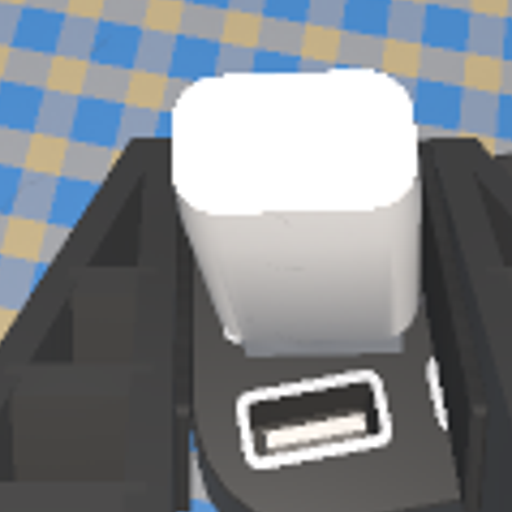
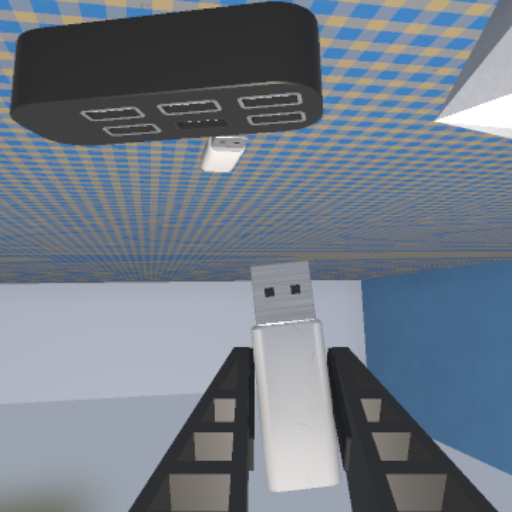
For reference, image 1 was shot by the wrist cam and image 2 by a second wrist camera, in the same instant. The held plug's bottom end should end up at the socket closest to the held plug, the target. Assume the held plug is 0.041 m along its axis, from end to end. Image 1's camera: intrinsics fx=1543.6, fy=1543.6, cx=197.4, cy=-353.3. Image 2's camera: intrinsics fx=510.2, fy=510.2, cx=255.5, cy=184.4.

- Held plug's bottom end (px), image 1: (322,324)
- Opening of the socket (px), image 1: (314,418)
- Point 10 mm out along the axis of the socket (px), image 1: (318,395)
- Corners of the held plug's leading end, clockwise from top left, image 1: (244,295), (398,291), (403,353), (245,357)
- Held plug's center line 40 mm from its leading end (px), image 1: (293,147)
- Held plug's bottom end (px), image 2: (278,263)
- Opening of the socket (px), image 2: (270,100)
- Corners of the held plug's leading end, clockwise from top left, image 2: (250,265), (308,259), (306,261), (250,267)
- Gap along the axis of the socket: 36.6 mm
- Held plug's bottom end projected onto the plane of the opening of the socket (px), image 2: (273,99)
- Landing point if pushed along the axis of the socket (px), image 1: (305,424)
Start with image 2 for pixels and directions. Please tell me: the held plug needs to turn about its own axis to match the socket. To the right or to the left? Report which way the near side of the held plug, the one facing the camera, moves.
Left
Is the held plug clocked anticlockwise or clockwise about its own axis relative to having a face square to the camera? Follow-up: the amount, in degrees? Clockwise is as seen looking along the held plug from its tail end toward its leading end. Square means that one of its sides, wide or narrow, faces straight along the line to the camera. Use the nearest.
Clockwise, 3 degrees
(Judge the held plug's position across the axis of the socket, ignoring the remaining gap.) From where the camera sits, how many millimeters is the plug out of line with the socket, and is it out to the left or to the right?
0.8 mm, to the right
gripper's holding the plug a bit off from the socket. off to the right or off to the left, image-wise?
to the right
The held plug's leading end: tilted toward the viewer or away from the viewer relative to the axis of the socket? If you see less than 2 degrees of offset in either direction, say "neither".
neither
